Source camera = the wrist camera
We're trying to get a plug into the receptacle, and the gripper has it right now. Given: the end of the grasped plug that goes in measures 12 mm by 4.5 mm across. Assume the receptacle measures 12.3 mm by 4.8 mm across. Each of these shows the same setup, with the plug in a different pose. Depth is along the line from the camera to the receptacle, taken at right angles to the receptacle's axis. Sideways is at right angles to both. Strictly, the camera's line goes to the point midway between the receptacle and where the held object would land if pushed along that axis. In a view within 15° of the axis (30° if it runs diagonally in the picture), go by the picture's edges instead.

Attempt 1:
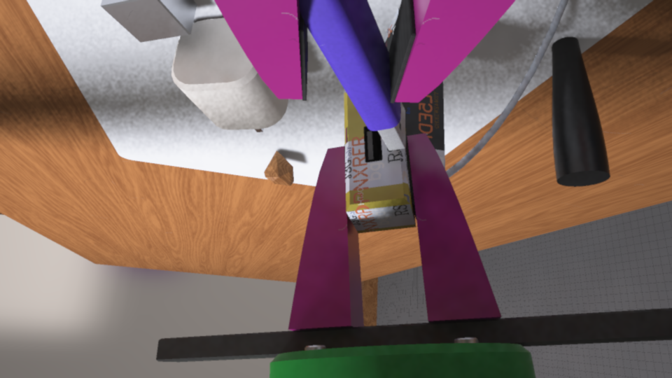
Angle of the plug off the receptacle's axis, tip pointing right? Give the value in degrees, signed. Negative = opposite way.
8

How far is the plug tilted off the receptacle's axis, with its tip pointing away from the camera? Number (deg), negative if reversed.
1
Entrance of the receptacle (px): (372, 142)

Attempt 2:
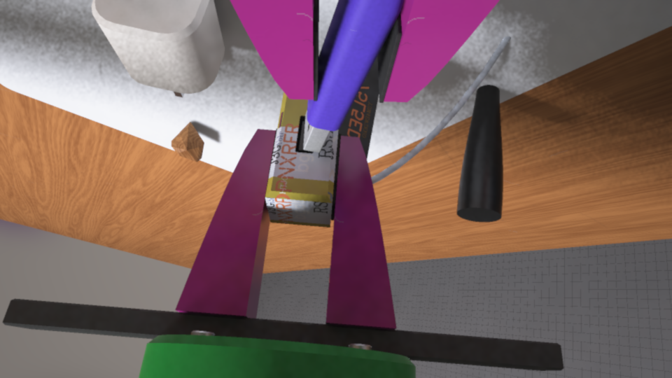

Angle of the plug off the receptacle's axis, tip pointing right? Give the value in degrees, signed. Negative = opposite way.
-14

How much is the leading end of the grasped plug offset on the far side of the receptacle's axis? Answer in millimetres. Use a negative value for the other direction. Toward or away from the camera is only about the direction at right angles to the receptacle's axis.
-0.2

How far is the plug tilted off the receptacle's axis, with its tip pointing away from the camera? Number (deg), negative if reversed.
2
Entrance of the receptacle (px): (306, 134)

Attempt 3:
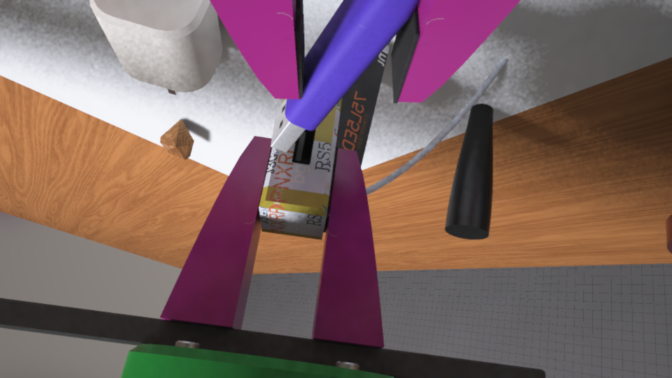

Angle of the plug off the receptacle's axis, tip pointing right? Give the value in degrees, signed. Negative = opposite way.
-25

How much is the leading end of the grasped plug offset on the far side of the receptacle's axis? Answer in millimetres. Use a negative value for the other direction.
1.4

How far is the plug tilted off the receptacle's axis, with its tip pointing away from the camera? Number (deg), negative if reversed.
-2
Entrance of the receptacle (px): (304, 144)

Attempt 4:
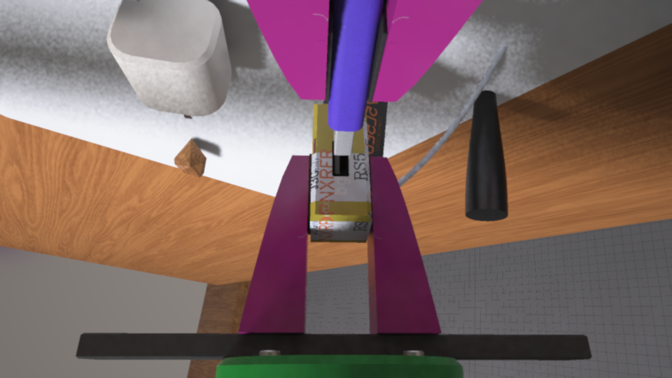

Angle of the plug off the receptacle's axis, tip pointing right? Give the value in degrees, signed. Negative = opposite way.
0

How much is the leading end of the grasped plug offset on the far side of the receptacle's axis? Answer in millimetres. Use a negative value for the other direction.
0.0

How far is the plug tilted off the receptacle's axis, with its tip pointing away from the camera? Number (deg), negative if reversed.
0
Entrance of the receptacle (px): (340, 158)

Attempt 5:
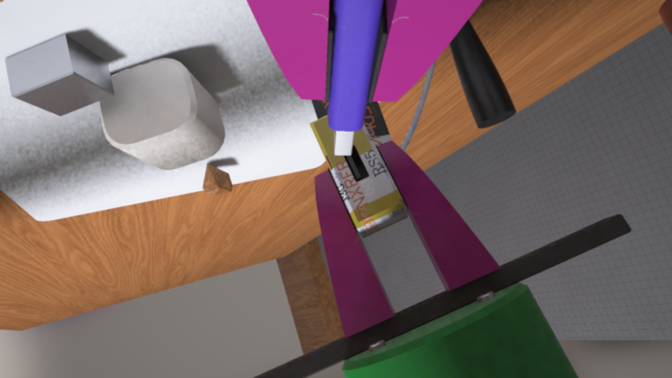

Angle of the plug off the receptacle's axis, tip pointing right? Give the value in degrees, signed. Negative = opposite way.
-17

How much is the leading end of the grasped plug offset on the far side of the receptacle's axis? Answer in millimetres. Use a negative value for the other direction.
-1.6

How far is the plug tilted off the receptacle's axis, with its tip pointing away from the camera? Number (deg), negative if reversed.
-6
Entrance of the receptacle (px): (355, 163)
